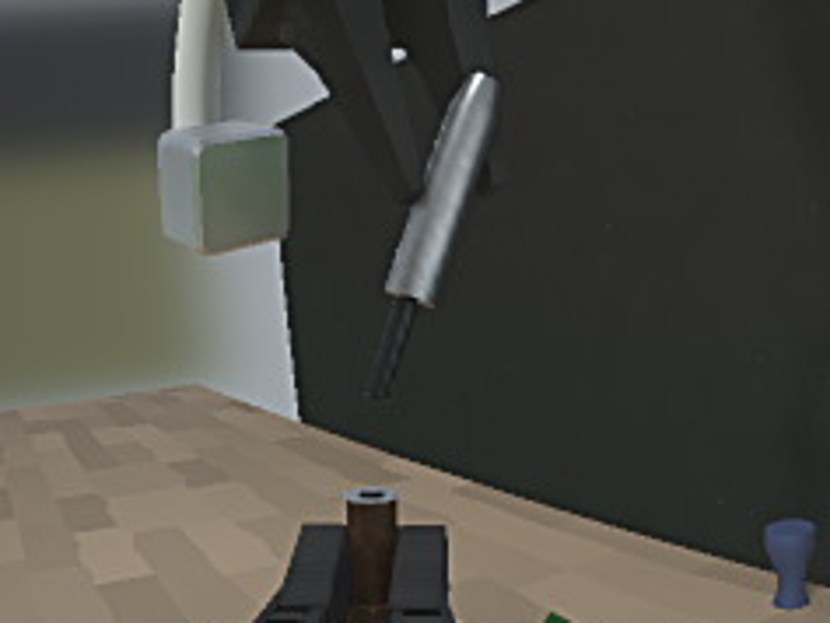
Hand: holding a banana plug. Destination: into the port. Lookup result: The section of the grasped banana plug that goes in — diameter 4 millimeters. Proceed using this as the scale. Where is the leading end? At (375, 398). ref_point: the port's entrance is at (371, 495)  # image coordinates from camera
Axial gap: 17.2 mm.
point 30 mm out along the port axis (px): (366, 322)
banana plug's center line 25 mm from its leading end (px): (422, 259)
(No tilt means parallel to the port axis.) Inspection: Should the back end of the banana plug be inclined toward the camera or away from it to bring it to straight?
The back end should be inclined 9° toward the camera.
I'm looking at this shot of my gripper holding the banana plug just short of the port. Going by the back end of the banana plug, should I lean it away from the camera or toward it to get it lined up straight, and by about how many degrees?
Toward the camera, 9°
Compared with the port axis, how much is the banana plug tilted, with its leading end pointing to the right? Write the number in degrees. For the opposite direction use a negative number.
-20
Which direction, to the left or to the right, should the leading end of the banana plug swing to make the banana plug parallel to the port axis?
right
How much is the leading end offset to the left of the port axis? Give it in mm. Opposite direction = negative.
-1.2
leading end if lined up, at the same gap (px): (368, 397)
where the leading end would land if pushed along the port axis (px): (378, 497)
